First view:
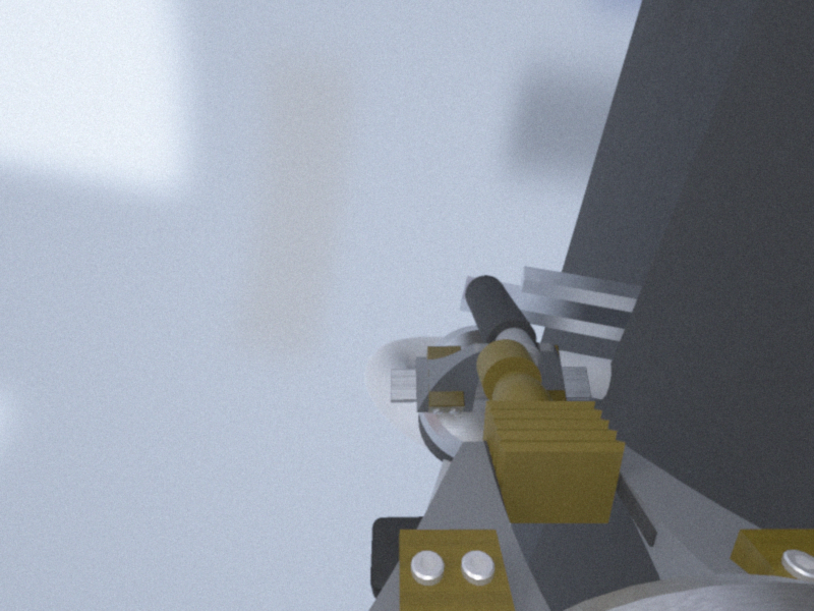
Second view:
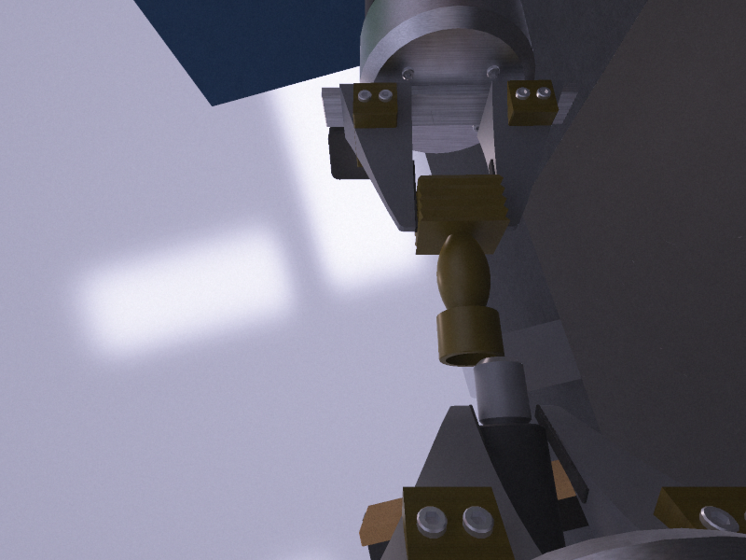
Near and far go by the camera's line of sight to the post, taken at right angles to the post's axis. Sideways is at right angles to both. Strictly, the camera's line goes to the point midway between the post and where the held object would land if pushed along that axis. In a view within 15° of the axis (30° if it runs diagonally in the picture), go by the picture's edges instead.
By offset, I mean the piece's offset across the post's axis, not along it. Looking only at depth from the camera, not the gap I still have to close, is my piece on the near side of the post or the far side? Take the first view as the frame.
It's on the near side.
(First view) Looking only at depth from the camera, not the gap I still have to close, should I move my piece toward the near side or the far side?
Toward the far side.
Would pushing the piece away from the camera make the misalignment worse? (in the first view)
No
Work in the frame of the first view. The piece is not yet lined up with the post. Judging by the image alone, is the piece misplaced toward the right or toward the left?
Toward the left
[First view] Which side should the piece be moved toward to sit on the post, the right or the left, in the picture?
right
